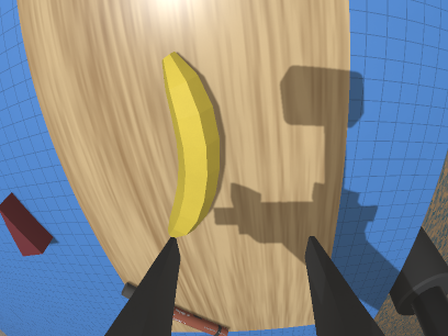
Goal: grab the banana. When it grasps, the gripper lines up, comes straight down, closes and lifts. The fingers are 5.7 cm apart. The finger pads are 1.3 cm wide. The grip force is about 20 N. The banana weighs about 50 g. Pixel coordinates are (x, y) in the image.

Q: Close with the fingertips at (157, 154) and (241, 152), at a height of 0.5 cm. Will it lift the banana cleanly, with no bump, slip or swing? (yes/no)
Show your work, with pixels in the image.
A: Way in: clear.
The fingers overlap it by 1.8 cm from their tips.
Width at the pads: 2.7 cm
Once gripped, the pads press on it about 5° from head-on.
Weight: about 50 g
Center of mass: (191, 164), 0.5 cm horizontally from the middle of where it's gripped
The pads can hold that.
Answer: yes
